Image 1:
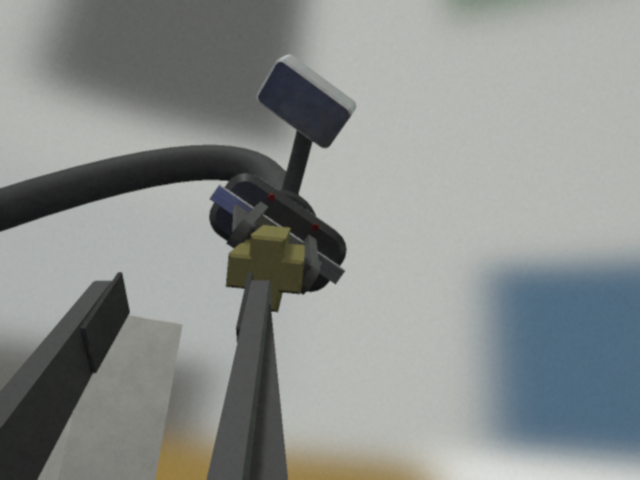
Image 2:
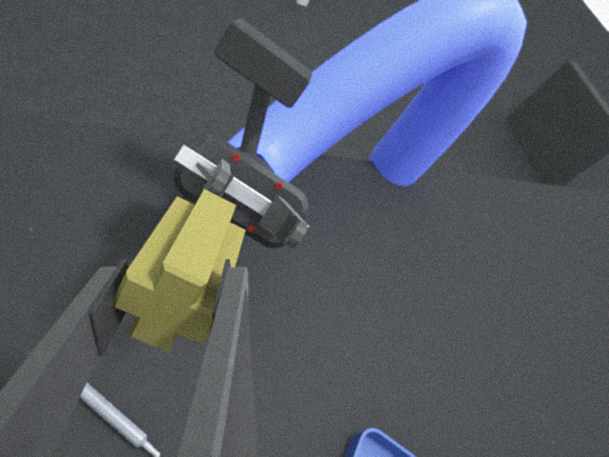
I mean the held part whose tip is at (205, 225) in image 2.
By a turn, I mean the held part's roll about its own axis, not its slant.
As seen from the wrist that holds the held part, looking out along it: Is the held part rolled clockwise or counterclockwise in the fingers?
clockwise
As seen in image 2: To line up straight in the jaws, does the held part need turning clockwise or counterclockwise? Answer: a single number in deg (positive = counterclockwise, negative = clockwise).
29
